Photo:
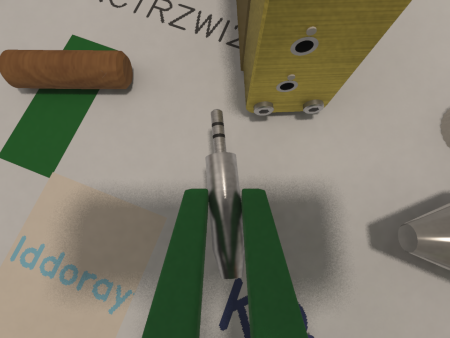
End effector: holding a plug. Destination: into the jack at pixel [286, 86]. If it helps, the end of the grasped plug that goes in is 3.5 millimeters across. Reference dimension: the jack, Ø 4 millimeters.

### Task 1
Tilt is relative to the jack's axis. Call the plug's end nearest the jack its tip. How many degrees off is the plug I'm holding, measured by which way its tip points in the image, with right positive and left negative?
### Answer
-3°
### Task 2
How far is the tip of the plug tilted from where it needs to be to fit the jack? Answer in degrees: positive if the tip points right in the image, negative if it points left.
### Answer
-3°
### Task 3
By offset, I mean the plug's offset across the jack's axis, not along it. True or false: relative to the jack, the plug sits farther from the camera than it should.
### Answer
True
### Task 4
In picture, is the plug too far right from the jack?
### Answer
No
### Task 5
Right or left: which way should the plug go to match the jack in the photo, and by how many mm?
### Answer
Right, 20.5 mm
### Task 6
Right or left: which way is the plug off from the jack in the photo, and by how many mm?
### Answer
Left, 20.5 mm
